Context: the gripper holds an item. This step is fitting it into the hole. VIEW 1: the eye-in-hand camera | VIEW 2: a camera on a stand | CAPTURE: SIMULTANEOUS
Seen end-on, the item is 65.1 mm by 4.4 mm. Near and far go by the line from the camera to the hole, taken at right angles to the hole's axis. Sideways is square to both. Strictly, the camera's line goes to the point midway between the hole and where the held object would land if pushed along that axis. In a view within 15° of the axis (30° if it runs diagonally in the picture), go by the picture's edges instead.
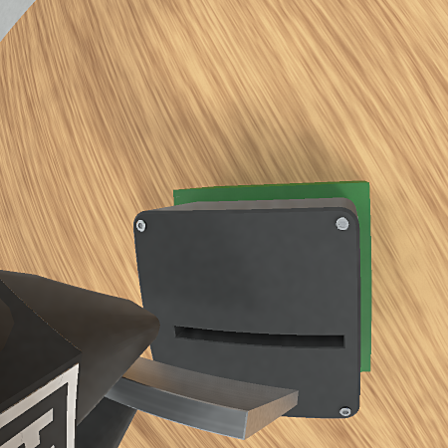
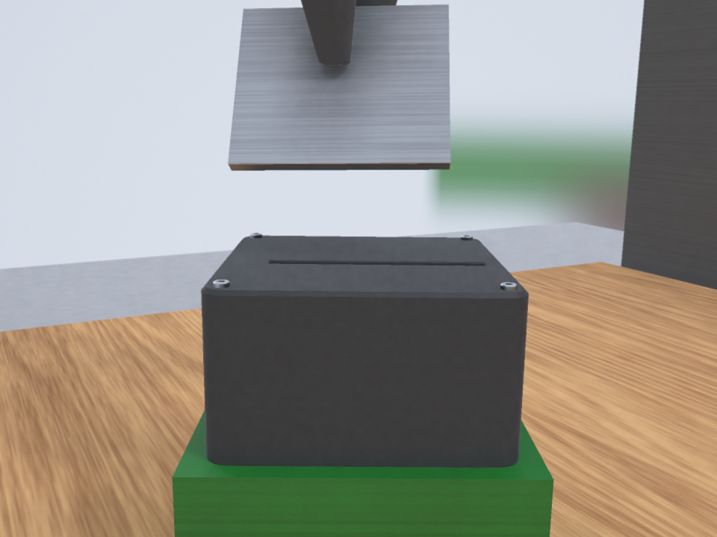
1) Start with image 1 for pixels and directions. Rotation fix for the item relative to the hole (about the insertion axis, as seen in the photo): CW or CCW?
CCW

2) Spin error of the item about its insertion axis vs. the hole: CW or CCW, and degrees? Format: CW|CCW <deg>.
CW 5

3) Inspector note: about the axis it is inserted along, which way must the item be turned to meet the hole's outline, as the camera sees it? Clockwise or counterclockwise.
counterclockwise

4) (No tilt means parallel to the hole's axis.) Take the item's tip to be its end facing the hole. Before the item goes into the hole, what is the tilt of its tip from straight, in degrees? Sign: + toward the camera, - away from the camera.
-28°

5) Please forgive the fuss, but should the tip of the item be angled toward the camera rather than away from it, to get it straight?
Yes

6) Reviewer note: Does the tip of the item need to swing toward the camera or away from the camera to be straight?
The tip needs to swing 28° toward the camera.

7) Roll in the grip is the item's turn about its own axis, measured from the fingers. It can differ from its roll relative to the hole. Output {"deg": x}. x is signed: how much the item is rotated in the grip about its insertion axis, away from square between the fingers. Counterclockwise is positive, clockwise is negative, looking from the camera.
{"deg": 23}

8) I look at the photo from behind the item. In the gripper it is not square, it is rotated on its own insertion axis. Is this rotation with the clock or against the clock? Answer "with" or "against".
against

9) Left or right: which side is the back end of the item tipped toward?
Left

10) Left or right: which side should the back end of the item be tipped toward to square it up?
Right

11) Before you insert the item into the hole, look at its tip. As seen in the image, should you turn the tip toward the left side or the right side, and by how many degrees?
The left side, 17 degrees

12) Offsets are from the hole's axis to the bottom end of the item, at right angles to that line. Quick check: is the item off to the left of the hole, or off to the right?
It's off to the left.

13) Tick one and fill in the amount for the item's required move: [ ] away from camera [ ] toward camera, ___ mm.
Toward camera, 7.7 mm
